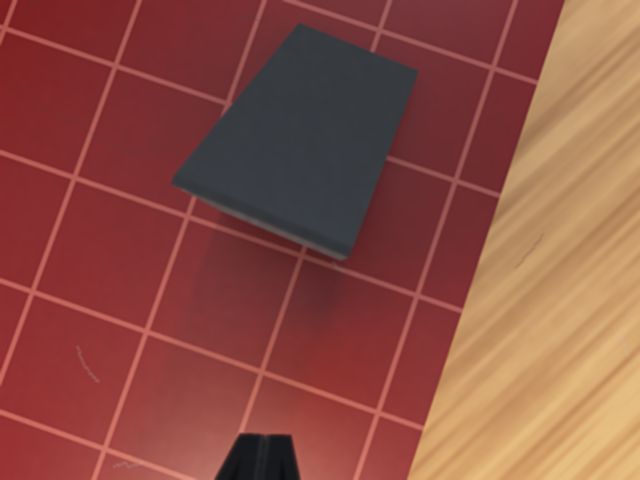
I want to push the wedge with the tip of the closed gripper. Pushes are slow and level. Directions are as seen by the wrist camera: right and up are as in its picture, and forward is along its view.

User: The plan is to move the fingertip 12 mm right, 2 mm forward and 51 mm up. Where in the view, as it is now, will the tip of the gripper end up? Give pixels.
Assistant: [329, 197]

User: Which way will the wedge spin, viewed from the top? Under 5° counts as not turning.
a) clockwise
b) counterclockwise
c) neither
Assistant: b

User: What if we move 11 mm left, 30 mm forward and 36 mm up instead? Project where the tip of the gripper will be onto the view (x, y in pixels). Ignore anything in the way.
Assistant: [233, 266]
